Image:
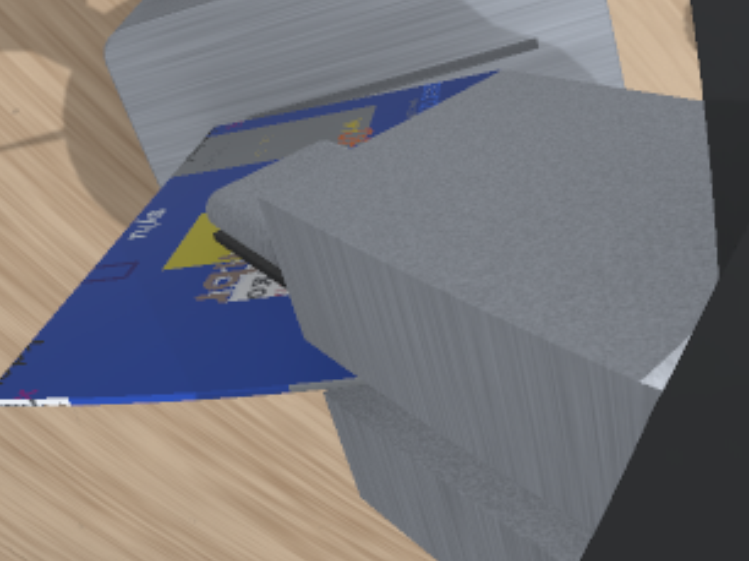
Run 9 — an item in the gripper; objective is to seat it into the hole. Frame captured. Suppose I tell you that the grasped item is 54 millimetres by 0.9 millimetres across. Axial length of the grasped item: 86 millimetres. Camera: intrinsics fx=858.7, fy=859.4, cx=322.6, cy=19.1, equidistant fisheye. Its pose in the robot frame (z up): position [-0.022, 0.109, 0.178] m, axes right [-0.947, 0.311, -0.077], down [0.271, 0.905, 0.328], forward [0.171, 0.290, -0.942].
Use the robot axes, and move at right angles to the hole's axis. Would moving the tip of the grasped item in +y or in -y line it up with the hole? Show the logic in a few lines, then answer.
Move right ≈ 6.3 mm, along [-0.94, 0.34, 0.00]
Move away from the camera ≈ -3.1 mm, along [0.34, 0.94, 0.00]
y: 6.3 × 0.34 + -3.1 × 0.94 = -0.8 mm
So: -y

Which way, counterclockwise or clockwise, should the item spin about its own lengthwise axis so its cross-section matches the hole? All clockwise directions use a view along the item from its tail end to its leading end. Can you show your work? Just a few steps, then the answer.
Across its leading end, its midline runs from (221, 127) to (493, 73)
Matched to the hole, that would run from (223, 133) to (492, 66)
So it's rolled about 3° clockwise
So: counterclockwise

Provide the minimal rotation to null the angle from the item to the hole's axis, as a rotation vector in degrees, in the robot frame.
[-8, -3, 0]

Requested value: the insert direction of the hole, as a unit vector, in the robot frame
[0.00, 0.00, -1.00]

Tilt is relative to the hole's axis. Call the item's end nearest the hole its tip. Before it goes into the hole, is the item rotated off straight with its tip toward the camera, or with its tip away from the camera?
It's rotated with its tip away from the camera.

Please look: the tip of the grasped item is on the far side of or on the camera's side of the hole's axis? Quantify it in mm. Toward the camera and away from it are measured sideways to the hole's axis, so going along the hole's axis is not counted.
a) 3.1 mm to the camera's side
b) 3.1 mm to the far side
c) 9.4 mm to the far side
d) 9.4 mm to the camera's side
b

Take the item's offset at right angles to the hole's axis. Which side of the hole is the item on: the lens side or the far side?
the far side

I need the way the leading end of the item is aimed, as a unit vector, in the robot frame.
[-0.05, 0.13, -0.99]

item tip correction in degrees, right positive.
-5

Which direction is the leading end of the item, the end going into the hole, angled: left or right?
right

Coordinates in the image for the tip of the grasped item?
(353, 101)

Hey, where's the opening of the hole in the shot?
(389, 83)

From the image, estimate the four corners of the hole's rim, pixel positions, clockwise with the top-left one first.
(246, 116), (535, 37), (537, 48), (250, 126)

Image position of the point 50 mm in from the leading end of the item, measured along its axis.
(300, 223)

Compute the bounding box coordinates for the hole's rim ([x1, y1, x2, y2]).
[246, 37, 537, 126]

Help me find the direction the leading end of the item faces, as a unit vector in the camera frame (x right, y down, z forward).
[0.17, -0.22, 0.96]

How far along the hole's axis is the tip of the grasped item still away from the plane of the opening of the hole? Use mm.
1.7 mm

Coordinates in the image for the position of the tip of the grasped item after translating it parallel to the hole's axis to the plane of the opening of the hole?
(353, 97)

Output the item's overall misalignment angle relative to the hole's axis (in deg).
8 degrees
